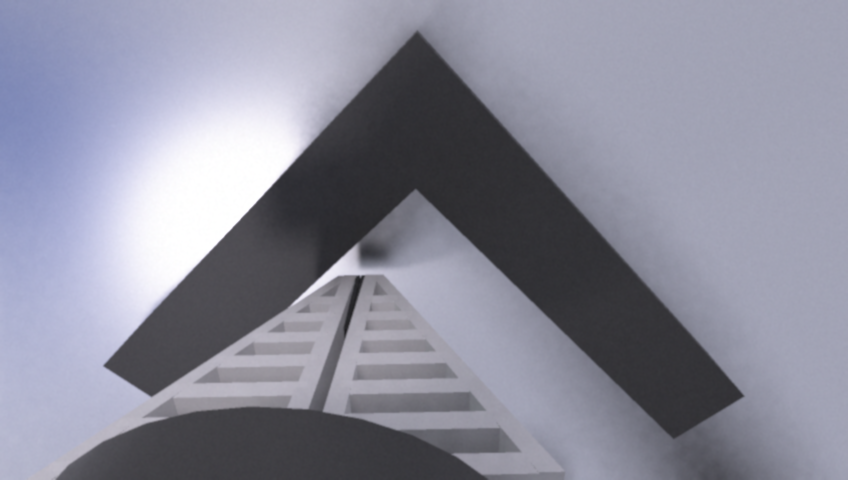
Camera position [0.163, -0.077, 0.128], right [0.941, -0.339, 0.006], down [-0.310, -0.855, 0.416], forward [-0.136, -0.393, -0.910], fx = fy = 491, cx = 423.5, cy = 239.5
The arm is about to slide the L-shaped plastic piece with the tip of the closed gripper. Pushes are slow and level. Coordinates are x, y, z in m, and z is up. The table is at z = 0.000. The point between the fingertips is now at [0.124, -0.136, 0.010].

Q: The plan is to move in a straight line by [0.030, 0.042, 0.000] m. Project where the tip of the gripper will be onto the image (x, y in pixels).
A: [411, 100]

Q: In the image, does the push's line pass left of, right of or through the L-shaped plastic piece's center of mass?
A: Left of it

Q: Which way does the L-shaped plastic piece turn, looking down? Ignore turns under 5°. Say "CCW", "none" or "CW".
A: CW
